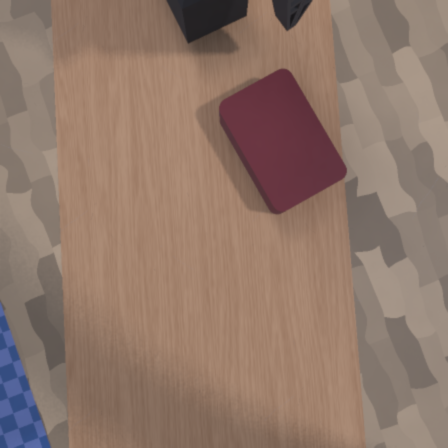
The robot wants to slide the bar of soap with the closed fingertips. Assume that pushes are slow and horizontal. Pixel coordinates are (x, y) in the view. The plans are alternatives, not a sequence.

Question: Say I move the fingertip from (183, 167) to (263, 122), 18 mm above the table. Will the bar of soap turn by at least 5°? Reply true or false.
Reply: true

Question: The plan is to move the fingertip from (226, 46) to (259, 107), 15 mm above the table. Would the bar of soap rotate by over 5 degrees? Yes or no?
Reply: No

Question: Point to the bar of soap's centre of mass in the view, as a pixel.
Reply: (280, 144)

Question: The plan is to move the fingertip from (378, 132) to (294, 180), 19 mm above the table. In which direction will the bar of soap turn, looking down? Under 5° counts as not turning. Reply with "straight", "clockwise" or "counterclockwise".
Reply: clockwise

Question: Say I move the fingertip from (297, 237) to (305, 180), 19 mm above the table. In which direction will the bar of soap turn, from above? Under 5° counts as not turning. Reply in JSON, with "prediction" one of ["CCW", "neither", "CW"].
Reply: {"prediction": "CCW"}

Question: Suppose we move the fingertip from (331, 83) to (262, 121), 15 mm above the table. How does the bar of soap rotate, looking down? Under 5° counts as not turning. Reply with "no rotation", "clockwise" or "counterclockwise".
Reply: counterclockwise
